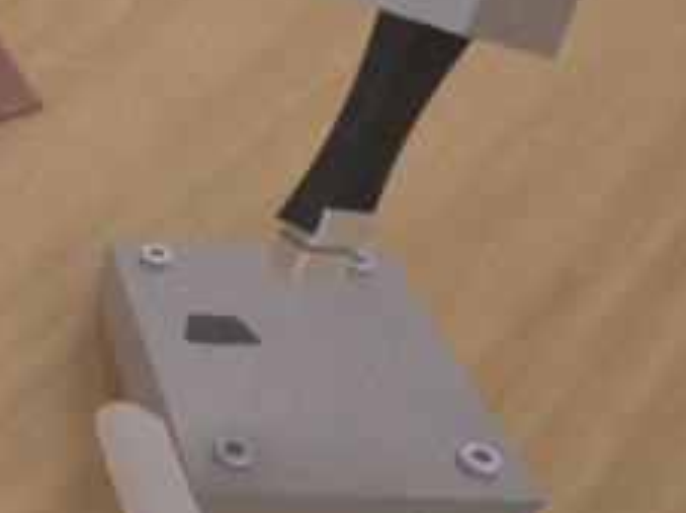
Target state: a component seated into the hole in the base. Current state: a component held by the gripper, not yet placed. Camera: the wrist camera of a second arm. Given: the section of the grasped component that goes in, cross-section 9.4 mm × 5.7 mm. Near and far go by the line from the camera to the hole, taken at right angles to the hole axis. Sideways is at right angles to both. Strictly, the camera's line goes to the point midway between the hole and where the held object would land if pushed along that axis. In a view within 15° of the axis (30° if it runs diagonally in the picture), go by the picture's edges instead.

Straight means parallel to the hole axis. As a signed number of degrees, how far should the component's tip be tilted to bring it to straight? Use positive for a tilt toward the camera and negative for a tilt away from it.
-18°
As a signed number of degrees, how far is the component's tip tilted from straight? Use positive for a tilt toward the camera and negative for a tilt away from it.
+18°
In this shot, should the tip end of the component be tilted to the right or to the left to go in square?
It should be tilted to the right.
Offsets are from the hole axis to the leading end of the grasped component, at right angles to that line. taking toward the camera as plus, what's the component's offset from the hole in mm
+9.9 mm
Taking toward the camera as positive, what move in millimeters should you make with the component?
-9.9 mm
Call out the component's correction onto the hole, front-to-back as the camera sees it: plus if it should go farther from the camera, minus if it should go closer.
+9.9 mm
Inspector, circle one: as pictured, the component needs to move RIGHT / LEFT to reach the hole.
Left
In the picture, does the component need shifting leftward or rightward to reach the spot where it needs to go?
It needs shifting leftward.
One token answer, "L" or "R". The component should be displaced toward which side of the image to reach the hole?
L
